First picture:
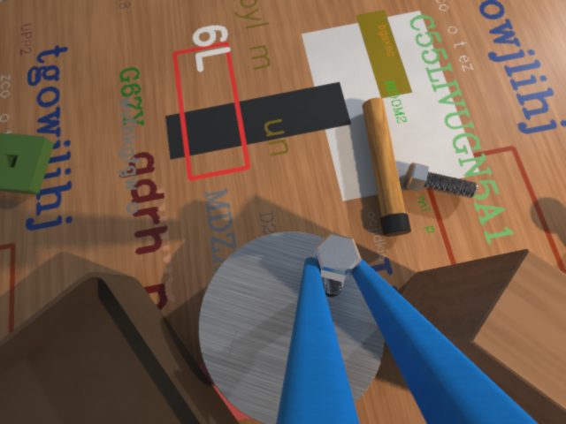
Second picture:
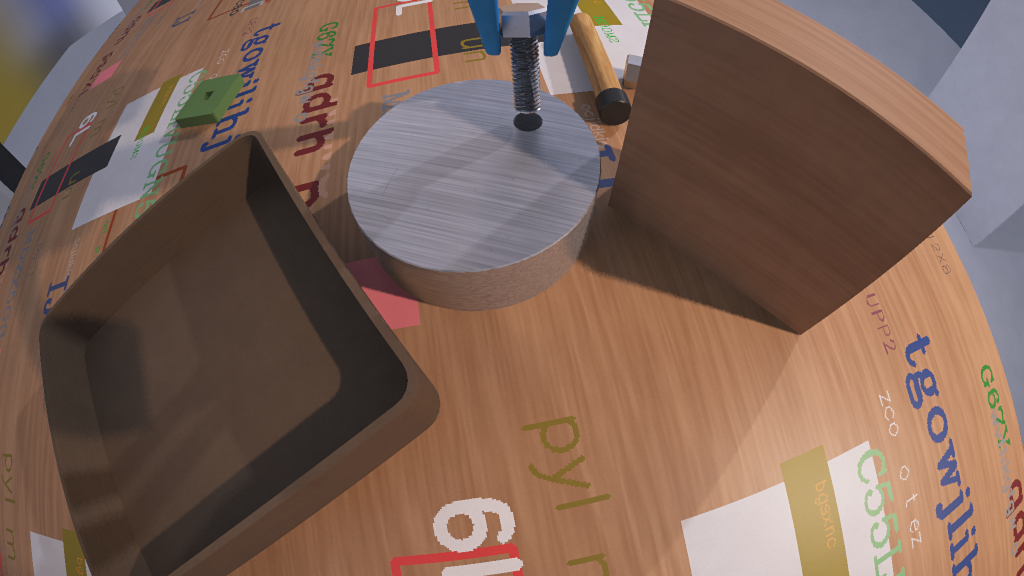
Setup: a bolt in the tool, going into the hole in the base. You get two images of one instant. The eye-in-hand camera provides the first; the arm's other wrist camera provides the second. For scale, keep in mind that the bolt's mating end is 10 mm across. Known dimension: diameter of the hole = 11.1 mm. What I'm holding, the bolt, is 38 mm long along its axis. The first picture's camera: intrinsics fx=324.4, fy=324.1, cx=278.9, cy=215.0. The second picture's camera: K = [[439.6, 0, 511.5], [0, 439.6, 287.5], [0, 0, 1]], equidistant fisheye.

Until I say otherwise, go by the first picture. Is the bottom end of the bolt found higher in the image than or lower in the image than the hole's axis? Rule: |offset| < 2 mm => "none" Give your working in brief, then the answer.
Tip at (332, 284), hole at (331, 285)
Gap along the axis ≈ 6.3 mm
Pushed straight in, it lands at (331, 285)
Its miss has a component of 0.7 px toward the top of the picture
Scale that way ≈ 2.06 px/mm
Offset = 0.7 / 2.06 = 0.3 mm
Answer: none
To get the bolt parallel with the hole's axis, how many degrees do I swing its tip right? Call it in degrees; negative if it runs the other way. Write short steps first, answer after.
Tip at (332, 284)
30 mm back along its center line: (336, 260)
If it were straight, that would be at (340, 281)
The difference has a component of 3.0 px left
At about 2.56 px/mm, that's 3.0 / 2.56 = 1.2 mm
Its back end leans asin(1.2 / 30) = 2° that way, so its tip points right
Answer: -2
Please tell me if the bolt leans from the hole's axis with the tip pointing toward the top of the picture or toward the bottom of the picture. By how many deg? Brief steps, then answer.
Tip at (332, 284)
30 mm back along its center line: (336, 260)
If it were straight, that would be at (340, 281)
The difference has a component of 21.0 px toward the top of the picture
At about 2.57 px/mm, that's 21.0 / 2.57 = 8.2 mm
Its back end leans asin(8.2 / 30) = 16° that way, so its tip points toward the bottom of the picture
Answer: 16 degrees down
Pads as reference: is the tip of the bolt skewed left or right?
Right
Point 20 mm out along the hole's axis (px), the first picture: (335, 284)
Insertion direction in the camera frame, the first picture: [0.05, 0.25, 0.97]
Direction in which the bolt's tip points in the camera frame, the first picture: [0.09, 0.50, 0.86]
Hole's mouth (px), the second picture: (527, 121)
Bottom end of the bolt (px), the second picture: (527, 108)
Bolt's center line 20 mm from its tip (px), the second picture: (524, 57)
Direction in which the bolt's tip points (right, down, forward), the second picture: [0.07, 0.66, 0.75]
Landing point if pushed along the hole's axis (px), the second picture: (527, 120)
